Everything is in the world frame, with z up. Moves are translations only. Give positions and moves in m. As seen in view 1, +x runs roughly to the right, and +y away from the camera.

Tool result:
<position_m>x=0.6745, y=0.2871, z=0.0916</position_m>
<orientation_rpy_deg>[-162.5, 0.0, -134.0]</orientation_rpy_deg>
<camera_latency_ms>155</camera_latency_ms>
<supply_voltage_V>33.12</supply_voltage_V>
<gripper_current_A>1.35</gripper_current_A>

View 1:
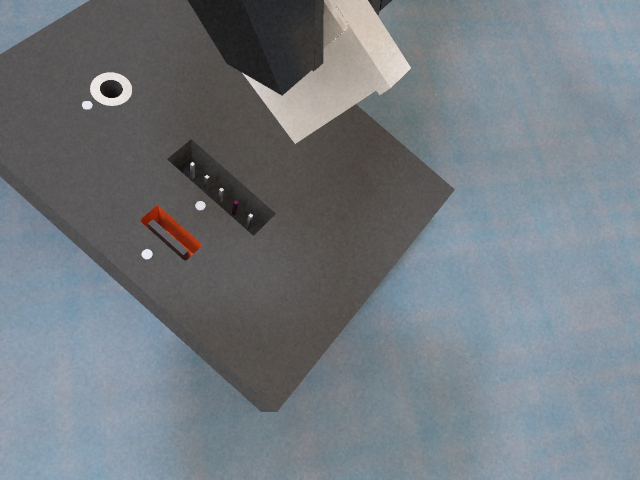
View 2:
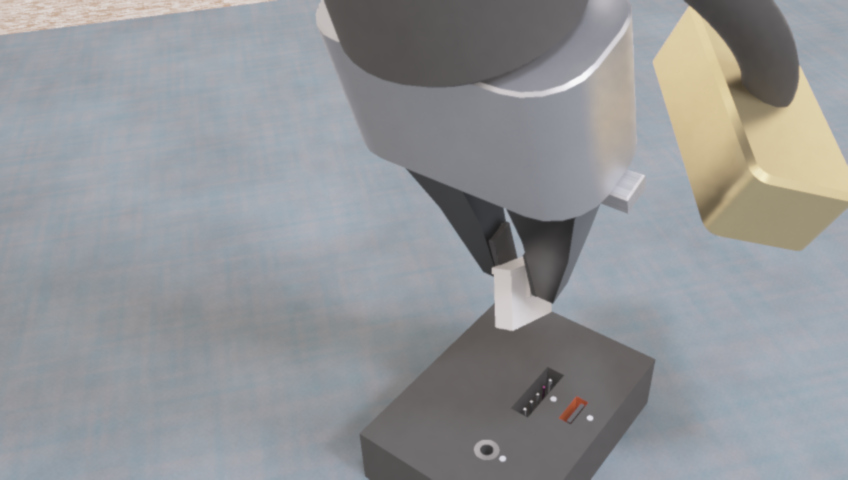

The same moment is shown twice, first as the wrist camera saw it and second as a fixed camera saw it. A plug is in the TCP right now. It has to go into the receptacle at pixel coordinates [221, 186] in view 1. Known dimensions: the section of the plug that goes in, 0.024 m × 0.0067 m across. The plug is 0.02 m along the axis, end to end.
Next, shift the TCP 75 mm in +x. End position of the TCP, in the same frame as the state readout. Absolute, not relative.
x=0.7495, y=0.2871, z=0.0916

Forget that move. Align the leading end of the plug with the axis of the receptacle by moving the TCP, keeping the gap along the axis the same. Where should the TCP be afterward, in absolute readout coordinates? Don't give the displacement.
x=0.6703, y=0.2818, z=0.0916
